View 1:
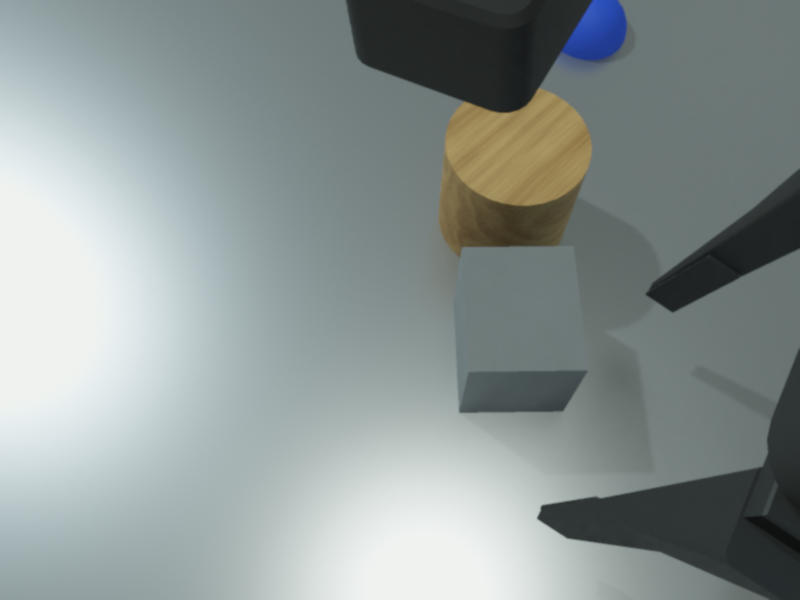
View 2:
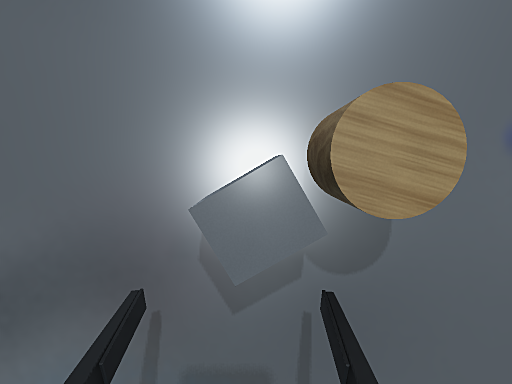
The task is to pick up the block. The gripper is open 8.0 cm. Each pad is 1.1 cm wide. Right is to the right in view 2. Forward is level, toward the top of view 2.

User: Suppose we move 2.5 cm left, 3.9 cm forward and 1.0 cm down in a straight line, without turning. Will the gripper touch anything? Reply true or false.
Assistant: true
